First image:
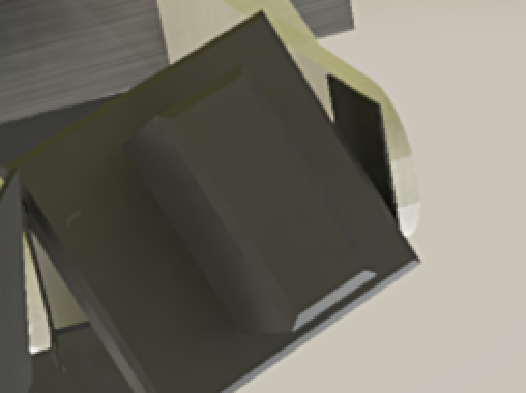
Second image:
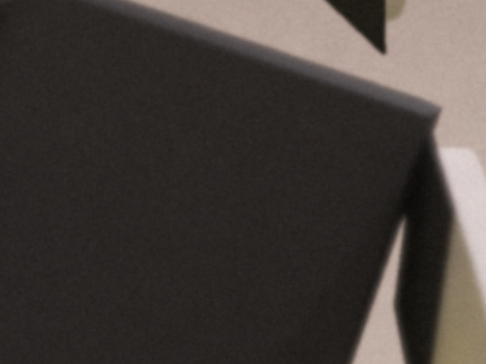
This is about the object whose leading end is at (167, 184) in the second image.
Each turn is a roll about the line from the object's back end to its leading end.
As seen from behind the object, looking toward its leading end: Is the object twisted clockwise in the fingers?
yes
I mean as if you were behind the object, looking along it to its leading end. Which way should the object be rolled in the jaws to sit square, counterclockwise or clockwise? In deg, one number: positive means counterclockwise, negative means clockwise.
+16
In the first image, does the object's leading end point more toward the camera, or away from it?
toward
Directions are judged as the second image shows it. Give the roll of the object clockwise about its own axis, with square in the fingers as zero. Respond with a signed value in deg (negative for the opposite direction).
+16
